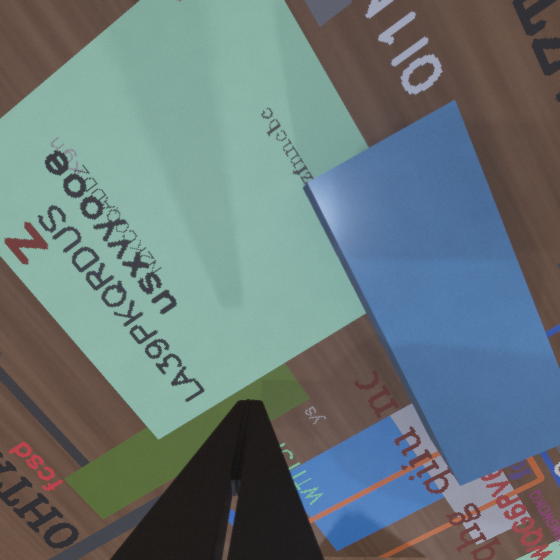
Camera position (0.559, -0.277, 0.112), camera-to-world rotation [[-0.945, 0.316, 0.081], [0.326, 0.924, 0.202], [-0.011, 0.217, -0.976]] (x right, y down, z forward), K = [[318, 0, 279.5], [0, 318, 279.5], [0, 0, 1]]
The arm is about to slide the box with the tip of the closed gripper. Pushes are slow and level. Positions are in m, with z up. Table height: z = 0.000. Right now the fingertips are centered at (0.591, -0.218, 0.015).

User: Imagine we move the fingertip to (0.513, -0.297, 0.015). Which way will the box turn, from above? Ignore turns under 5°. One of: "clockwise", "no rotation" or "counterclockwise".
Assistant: clockwise

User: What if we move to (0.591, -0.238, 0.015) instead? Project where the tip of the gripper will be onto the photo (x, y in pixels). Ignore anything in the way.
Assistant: (230, 354)
